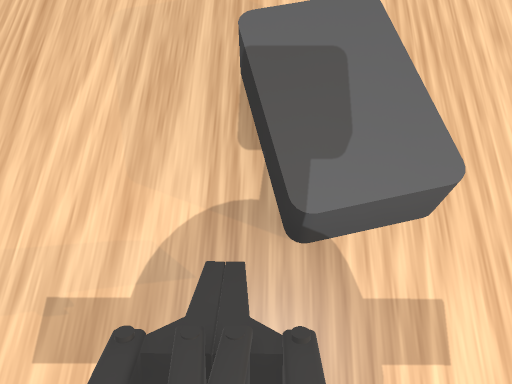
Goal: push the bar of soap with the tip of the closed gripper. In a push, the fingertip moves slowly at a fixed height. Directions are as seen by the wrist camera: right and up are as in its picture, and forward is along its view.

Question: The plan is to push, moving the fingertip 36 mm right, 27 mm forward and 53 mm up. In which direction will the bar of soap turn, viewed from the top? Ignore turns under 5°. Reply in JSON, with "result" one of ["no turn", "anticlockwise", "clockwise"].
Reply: {"result": "anticlockwise"}

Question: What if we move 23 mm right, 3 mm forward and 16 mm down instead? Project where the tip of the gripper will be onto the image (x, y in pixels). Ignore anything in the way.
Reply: (296, 321)
